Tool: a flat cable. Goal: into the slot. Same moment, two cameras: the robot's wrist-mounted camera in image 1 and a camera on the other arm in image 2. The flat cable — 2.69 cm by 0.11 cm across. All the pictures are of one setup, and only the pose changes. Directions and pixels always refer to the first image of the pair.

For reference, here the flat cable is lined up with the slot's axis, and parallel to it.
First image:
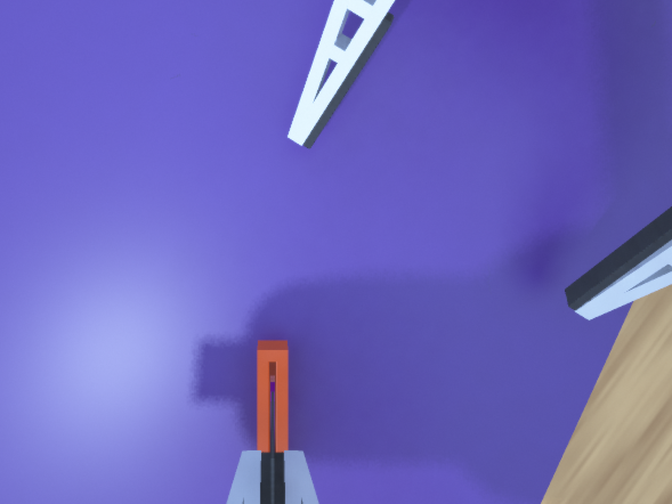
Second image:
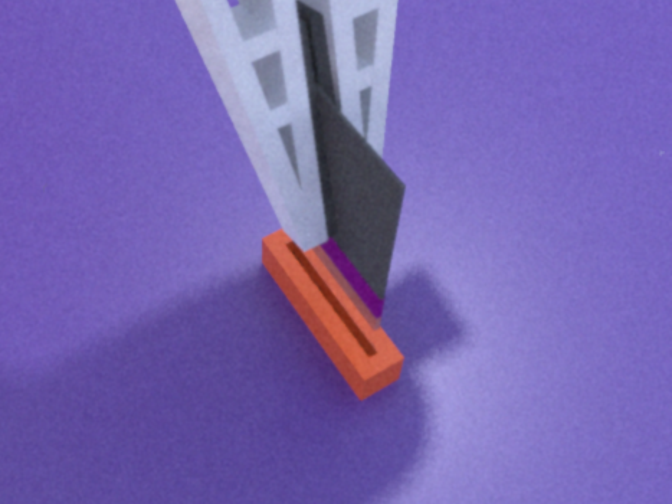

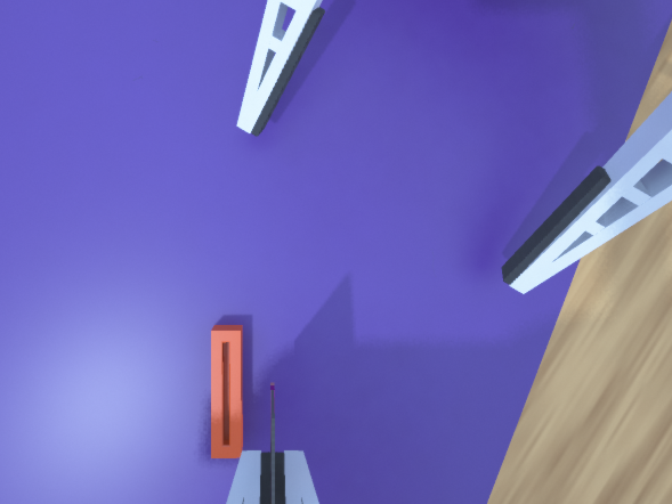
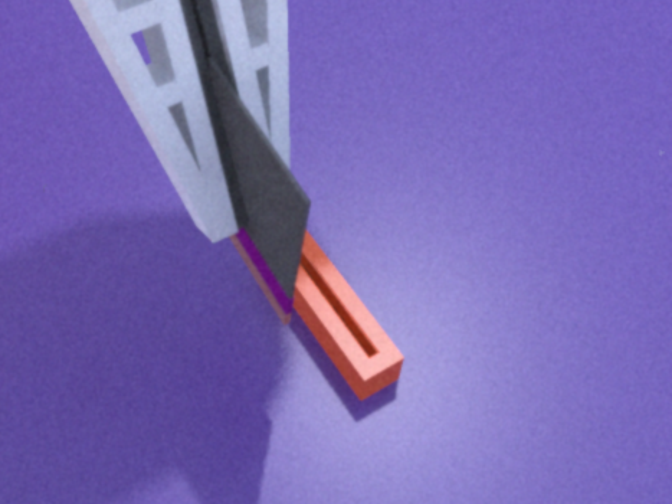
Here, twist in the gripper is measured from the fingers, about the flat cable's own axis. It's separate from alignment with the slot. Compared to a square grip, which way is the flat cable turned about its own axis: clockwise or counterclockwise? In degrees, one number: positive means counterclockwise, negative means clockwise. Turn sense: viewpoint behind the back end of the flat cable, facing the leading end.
0
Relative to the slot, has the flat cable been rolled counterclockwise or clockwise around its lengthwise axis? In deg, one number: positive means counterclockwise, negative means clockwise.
-1
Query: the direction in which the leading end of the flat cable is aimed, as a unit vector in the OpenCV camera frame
[0.00, 0.22, 0.98]

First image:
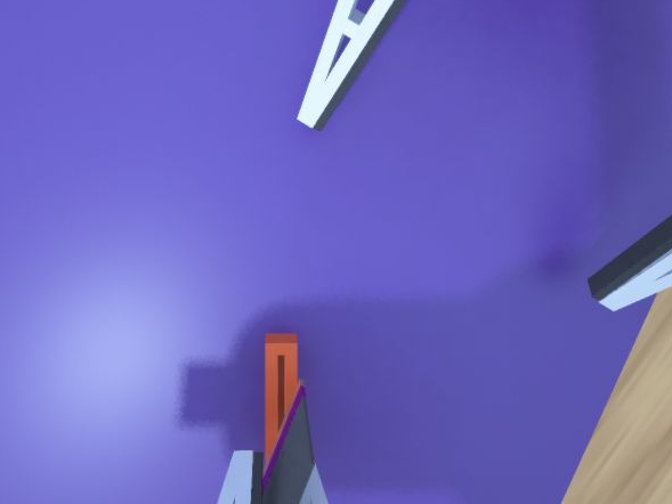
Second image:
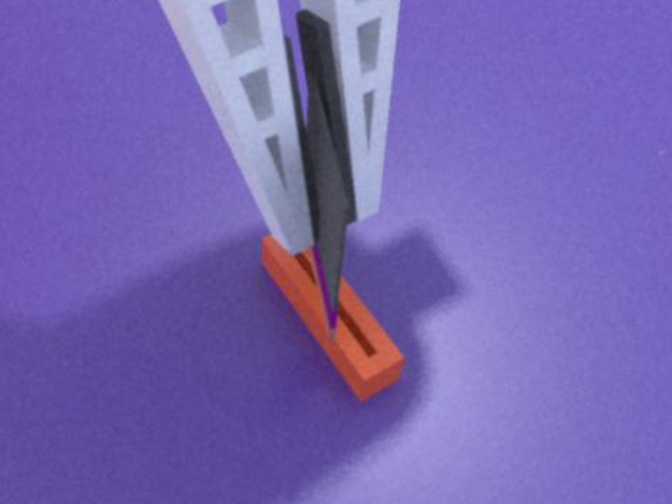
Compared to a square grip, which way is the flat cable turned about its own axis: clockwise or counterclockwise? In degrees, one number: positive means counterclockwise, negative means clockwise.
-22
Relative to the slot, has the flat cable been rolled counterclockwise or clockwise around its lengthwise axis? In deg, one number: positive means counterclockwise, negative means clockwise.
-22
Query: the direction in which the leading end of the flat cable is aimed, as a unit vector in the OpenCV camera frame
[0.00, 0.01, 1.00]
